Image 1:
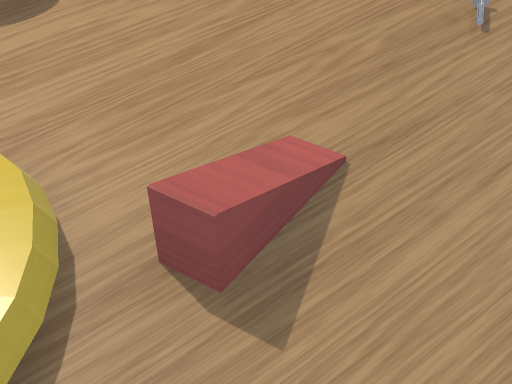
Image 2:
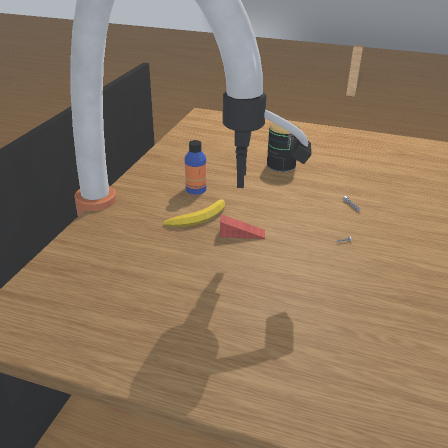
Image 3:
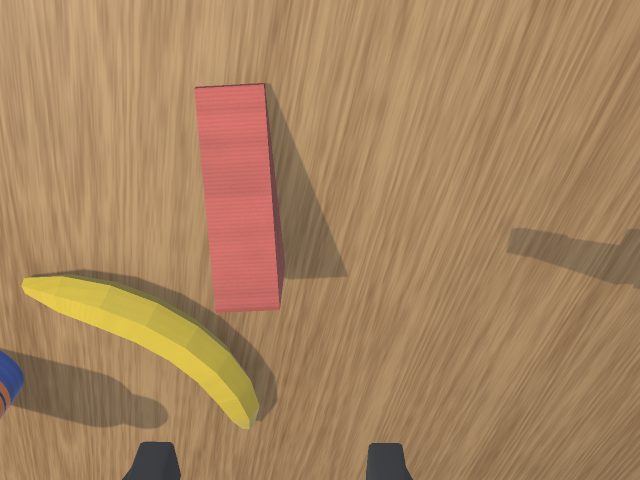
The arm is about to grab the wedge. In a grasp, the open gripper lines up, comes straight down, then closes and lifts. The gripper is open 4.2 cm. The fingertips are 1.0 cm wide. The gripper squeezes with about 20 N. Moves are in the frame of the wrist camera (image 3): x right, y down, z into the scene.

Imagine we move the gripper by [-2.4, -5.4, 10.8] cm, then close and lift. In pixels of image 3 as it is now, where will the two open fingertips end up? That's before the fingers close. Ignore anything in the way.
[198, 227] and [290, 227]

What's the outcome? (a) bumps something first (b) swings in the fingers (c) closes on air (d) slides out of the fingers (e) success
e

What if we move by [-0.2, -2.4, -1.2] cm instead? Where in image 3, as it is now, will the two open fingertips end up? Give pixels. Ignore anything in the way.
[151, 366] and [364, 367]

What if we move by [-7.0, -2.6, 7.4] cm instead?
[53, 300] and [164, 301]
